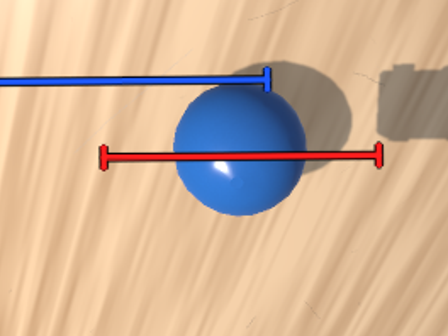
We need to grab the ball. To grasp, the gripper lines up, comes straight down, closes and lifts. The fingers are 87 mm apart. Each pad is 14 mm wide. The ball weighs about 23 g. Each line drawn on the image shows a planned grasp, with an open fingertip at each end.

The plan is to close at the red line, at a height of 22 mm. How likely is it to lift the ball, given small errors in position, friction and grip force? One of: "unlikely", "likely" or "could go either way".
likely
